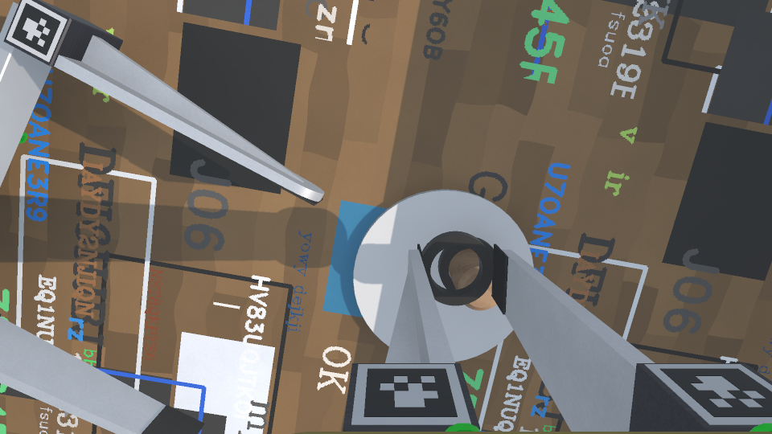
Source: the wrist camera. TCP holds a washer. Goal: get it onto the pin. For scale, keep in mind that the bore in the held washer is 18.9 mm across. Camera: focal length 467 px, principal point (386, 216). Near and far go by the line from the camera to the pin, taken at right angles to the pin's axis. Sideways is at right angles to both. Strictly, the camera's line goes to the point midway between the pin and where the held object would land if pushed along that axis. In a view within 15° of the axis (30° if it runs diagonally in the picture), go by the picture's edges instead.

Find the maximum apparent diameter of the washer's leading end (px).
72
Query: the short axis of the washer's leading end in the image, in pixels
68
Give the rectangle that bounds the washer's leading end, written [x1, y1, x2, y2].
[418, 231, 490, 299]
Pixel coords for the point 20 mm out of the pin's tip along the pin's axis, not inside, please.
(494, 311)
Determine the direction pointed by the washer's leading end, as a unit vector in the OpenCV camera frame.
[0.00, -0.20, 0.98]
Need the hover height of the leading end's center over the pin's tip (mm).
1.2
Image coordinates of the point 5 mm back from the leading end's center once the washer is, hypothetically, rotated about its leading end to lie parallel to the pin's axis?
(456, 270)
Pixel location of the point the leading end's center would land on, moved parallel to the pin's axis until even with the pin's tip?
(453, 264)
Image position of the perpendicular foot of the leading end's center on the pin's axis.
(482, 291)
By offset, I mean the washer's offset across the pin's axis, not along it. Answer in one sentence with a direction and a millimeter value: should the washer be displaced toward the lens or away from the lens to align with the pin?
It should be displaced 14.2 mm away from the lens.
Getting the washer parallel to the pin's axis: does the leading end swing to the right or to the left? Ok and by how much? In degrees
0°
